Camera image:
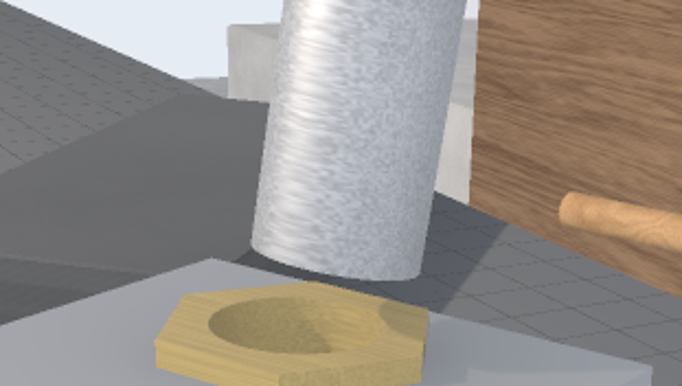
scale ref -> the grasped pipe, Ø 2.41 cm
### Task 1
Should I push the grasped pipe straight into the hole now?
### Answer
Not yet. Tilt the grasped pipe's upper end 8 deg left and 4 deg to the near side, pivoting on its tip. Move the grasped pipe 5.3 mm left and 1.9 mm to the near side. Then guide it straight in.
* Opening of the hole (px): (298, 324)
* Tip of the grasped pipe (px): (336, 257)
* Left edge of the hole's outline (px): (208, 321)
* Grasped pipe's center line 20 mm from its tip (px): (357, 115)
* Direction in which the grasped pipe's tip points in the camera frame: [-0.19, 0.92, 0.34]
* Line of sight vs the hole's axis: 71 deg
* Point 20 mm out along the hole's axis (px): (298, 185)
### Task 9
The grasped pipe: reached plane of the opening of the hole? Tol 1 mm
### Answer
No
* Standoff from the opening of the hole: 9.4 mm
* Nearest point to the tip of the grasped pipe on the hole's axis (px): (298, 260)
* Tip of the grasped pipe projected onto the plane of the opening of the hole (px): (335, 320)
